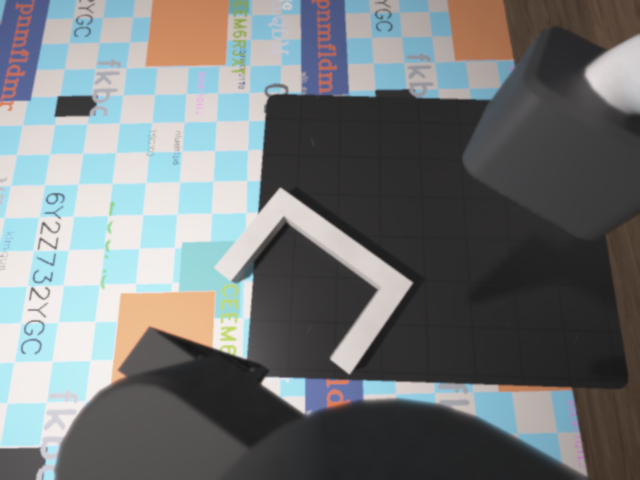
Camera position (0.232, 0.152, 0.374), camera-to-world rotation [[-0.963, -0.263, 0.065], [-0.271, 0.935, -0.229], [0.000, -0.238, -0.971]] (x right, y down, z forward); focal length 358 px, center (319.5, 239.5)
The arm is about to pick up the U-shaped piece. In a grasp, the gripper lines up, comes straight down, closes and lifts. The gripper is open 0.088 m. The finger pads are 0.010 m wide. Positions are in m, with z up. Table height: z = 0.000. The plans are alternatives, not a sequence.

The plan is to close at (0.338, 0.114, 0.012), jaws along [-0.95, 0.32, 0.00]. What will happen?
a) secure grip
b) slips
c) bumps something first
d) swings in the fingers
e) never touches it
a

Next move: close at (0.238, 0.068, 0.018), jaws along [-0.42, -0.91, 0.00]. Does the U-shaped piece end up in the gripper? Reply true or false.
true

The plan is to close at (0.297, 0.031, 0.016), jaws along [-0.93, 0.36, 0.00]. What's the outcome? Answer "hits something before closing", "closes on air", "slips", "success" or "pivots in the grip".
hits something before closing

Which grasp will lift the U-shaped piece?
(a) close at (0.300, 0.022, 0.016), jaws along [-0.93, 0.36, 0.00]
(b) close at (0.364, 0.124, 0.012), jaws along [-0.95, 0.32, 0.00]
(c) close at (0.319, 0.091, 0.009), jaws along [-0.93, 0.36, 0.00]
(c)

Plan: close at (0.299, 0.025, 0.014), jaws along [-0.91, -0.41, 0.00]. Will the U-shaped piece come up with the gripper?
No.

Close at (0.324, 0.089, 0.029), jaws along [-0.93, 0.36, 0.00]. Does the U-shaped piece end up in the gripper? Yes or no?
No

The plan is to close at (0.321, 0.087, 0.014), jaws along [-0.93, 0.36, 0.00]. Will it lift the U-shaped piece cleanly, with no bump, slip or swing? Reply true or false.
true

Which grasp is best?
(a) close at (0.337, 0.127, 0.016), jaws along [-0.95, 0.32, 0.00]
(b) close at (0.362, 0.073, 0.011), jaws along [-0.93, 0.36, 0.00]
(a)

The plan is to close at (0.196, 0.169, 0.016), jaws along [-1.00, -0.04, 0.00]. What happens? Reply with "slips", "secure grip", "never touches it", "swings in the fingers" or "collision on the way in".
swings in the fingers
